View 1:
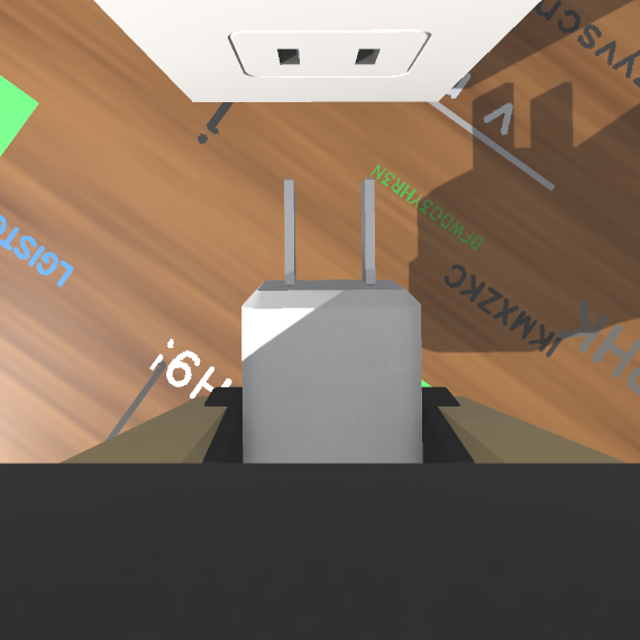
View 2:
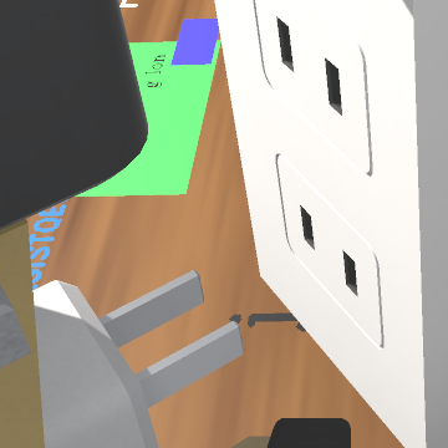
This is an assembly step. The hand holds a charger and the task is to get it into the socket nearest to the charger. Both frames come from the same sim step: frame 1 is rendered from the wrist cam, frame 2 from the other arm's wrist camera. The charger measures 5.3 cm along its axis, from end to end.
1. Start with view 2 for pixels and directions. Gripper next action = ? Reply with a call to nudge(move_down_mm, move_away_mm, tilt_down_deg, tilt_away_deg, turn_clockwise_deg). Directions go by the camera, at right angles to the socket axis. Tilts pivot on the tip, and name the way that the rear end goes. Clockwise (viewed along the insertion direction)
nudge(-0.2, -0.3, 0, 0, 0)
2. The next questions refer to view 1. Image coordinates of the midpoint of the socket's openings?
(328, 57)
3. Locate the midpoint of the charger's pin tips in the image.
(328, 179)
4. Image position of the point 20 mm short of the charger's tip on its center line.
(329, 302)
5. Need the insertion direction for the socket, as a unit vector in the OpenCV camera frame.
[0.00, -1.00, 0.00]
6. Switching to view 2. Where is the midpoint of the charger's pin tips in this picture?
(220, 310)
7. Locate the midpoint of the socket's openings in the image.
(328, 250)
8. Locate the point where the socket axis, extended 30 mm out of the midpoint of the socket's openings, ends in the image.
(159, 340)
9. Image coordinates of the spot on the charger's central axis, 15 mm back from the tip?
(130, 358)
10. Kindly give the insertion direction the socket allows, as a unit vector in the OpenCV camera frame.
[0.81, -0.38, 0.44]
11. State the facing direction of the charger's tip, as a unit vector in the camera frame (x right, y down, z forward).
[0.81, -0.38, 0.45]
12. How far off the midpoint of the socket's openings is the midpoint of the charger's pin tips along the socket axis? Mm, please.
19.9 mm
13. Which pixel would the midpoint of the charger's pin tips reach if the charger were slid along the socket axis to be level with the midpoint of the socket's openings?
(328, 251)
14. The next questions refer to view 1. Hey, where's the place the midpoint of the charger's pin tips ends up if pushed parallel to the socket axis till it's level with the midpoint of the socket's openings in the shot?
(328, 57)
